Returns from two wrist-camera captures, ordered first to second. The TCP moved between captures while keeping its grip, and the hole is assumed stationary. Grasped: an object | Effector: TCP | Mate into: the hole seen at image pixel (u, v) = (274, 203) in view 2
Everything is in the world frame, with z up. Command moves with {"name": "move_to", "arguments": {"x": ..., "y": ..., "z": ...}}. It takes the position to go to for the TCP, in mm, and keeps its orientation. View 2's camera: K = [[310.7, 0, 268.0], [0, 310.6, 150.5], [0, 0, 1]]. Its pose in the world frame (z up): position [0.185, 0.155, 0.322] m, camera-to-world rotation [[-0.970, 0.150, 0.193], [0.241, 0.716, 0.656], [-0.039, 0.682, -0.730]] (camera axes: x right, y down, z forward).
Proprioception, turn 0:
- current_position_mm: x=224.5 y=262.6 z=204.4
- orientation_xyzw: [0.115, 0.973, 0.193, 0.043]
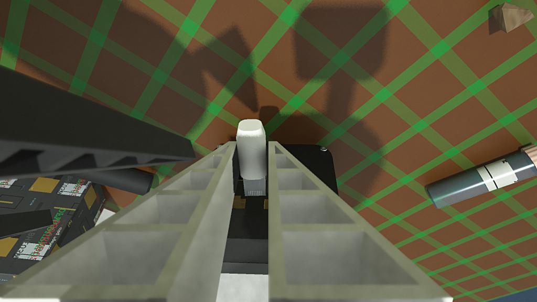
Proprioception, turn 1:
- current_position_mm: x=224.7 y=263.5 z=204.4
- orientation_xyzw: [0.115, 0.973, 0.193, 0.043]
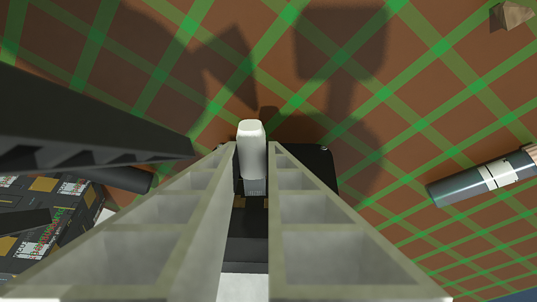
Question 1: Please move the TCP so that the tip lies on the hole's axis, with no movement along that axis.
{"name": "move_to", "arguments": {"x": 214.4, "y": 265.9, "z": 203.5}}
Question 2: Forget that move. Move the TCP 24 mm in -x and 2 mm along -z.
{"name": "move_to", "arguments": {"x": 200.7, "y": 263.5, "z": 202.4}}
